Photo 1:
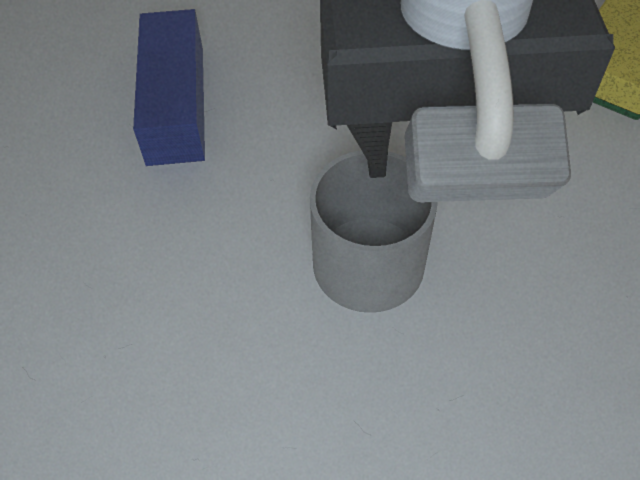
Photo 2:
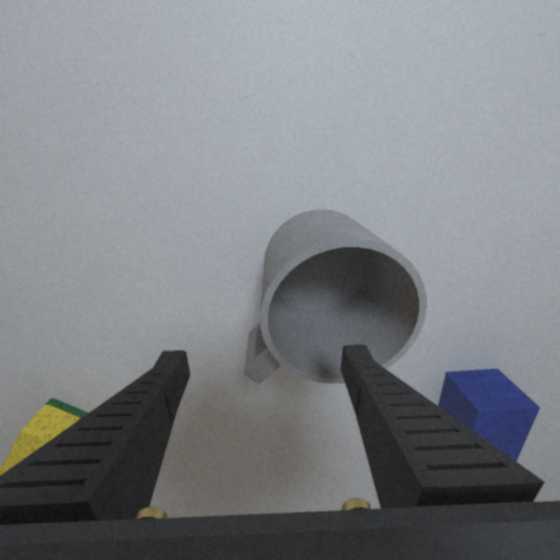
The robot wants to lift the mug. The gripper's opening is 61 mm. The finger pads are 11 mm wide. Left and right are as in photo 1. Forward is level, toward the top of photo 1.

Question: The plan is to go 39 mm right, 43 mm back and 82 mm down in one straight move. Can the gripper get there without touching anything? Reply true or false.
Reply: false
